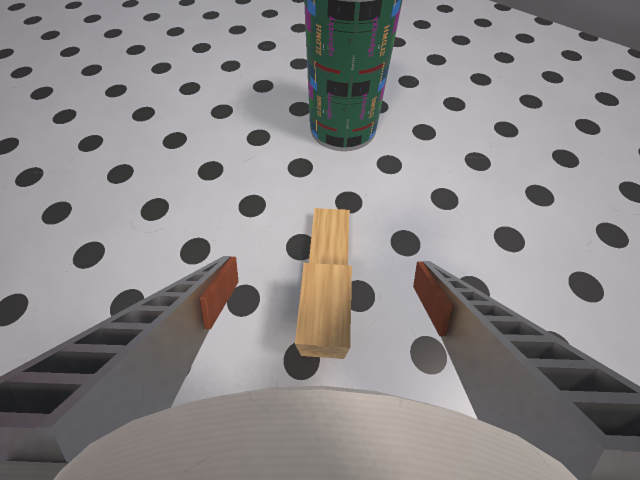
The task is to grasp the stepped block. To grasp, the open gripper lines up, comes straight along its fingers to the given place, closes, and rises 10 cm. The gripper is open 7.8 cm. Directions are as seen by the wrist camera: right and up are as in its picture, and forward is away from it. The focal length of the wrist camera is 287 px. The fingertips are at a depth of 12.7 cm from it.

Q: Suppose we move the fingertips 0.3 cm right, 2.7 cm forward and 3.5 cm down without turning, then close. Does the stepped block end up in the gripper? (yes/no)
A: yes

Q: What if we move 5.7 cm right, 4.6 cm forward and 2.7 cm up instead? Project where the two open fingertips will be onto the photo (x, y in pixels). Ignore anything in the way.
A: (353, 216) and (483, 219)

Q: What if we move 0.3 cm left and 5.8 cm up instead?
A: (231, 139) and (408, 141)
